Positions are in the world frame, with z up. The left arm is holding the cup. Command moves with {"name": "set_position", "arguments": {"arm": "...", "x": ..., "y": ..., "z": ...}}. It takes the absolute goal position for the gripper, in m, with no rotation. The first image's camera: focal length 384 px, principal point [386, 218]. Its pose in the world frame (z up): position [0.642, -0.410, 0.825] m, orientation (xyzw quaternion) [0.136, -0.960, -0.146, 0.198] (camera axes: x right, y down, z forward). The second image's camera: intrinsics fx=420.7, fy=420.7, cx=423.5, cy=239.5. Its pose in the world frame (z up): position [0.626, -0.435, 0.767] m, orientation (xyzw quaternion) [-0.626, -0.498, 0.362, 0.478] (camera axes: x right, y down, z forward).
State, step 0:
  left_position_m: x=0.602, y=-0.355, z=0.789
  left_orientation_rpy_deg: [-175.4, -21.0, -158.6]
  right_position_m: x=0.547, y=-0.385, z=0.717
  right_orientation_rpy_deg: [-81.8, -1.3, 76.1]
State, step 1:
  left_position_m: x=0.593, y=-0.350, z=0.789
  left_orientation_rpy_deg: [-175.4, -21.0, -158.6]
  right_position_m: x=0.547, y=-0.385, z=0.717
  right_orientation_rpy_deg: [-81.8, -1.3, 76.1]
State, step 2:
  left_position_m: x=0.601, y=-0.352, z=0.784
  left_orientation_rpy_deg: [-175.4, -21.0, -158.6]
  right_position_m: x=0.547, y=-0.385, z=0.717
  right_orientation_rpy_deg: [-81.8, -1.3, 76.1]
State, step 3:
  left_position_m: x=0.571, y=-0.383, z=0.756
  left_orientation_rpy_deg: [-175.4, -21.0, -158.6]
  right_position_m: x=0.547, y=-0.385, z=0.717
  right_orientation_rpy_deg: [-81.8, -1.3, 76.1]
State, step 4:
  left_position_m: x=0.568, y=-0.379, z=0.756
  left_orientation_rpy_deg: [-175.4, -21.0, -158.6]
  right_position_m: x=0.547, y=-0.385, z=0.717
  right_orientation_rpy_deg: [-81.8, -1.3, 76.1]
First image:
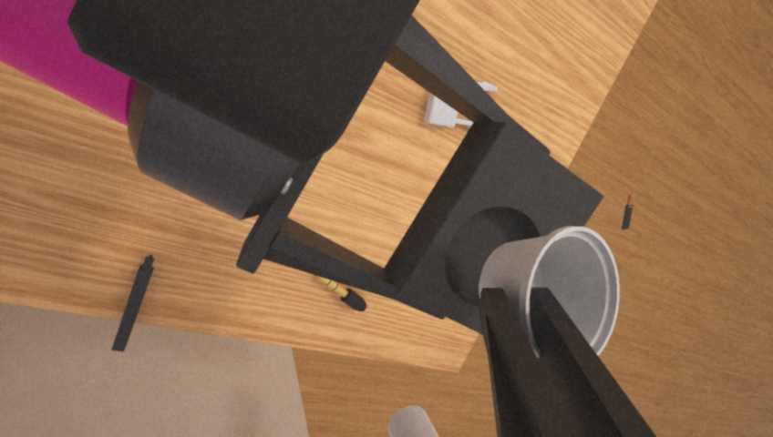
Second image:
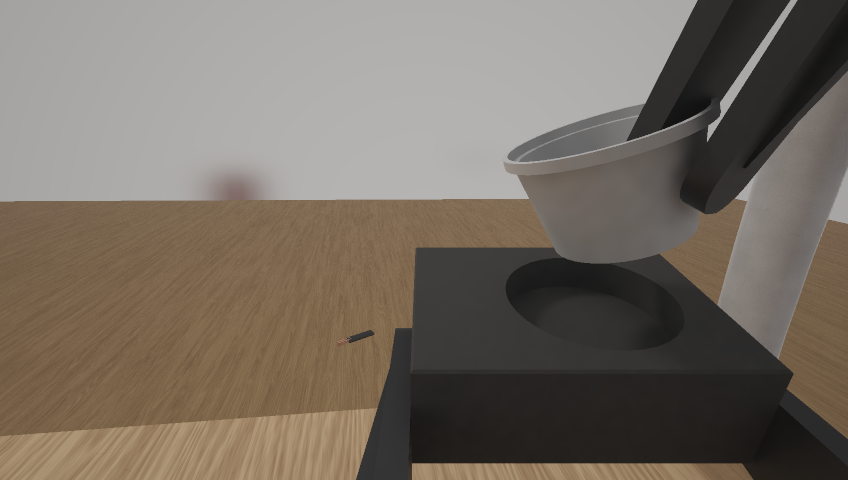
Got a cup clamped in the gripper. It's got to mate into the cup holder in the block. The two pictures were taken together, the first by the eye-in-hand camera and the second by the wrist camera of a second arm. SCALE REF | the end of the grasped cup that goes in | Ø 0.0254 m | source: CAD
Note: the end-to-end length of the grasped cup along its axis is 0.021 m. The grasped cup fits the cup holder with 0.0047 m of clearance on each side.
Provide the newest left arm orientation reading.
[-175.4, -21.0, -158.6]

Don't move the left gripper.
{"name": "set_position", "arguments": {"arm": "left", "x": 0.568, "y": -0.379, "z": 0.756}}
